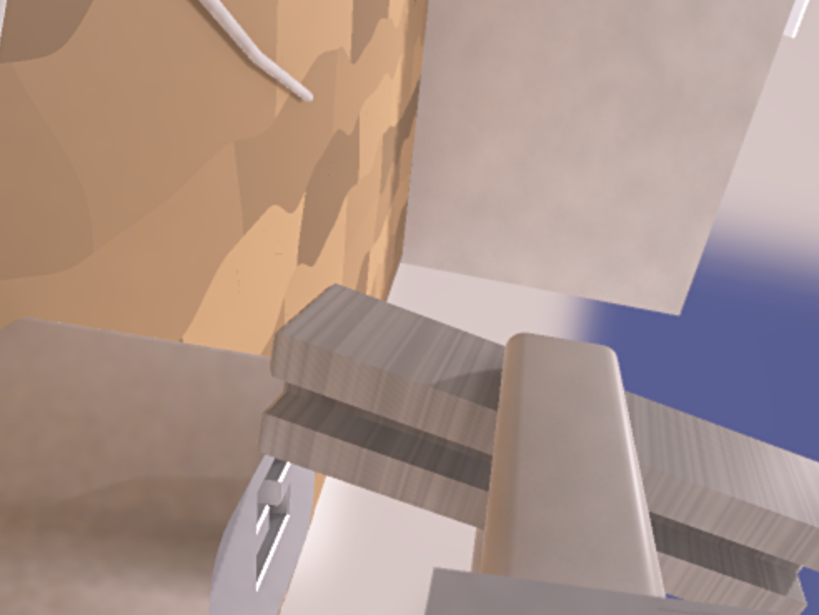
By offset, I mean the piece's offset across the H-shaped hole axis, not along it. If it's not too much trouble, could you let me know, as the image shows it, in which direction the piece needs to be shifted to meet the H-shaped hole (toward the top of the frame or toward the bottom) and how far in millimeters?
Toward the bottom of the frame, 31 mm
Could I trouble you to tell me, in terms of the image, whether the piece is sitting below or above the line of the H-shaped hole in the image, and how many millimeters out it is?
Above, 31 mm
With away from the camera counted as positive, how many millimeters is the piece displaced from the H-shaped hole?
-30 mm
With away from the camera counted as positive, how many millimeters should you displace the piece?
30 mm
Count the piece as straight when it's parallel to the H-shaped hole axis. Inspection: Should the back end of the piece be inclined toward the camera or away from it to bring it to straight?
The back end should be inclined 3° away from the camera.
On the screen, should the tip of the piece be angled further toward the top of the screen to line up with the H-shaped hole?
No
